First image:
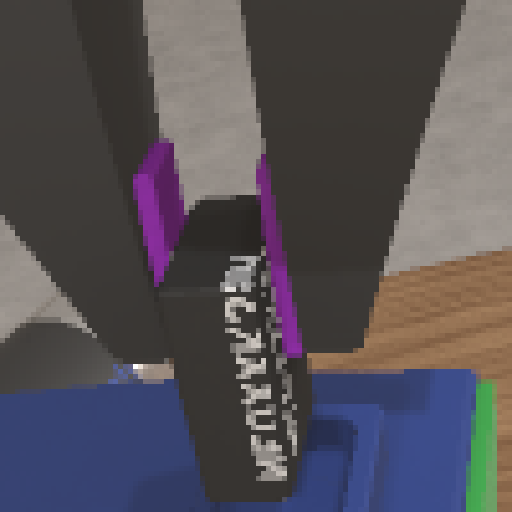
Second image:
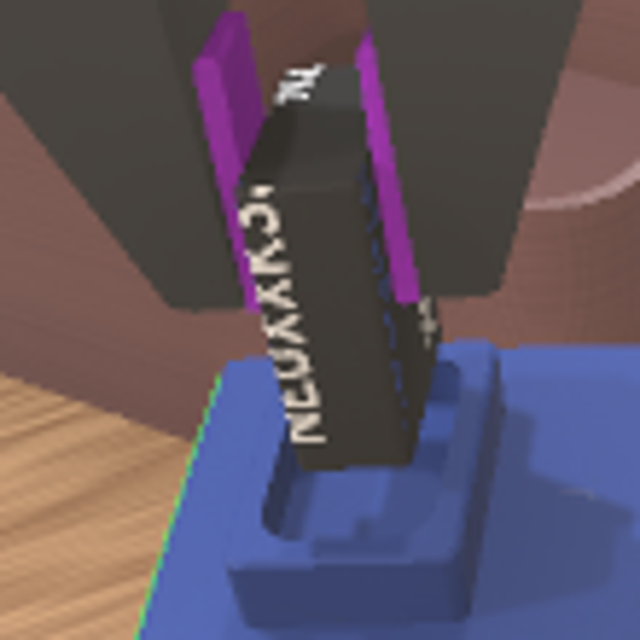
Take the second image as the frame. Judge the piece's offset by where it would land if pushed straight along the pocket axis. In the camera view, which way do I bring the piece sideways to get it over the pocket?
To the left
